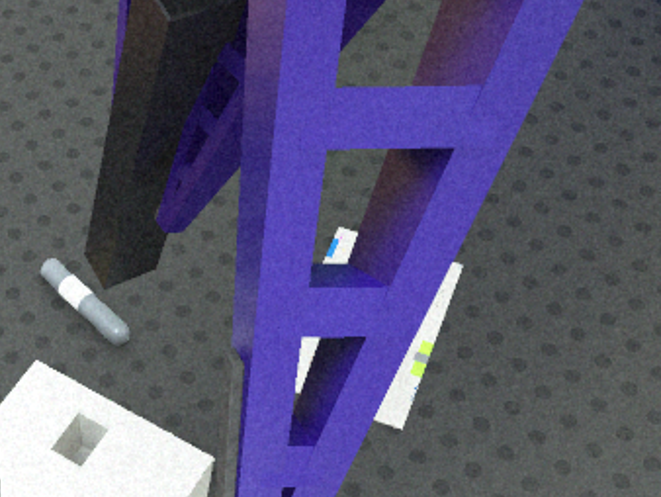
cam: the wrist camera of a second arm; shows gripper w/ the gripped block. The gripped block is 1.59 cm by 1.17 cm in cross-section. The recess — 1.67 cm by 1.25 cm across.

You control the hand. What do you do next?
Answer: Tilt the gripped block's tail end 9° left and 8° away from the camera, pivoting on its tip. Twist it 28° counterclockwise, as seen from its tail end. Move the gripped block 16 mm left and 17 mm toward the camera. Then guide it straight in.
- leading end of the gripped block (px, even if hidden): (120, 262)
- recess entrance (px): (79, 437)
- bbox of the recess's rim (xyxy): [49, 410, 109, 465]
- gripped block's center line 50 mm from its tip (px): (156, 124)
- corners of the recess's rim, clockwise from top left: (78, 410), (109, 427), (81, 465), (49, 447)
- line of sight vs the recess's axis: 29°
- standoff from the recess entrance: 64 mm
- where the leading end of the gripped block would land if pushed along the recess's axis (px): (123, 390)
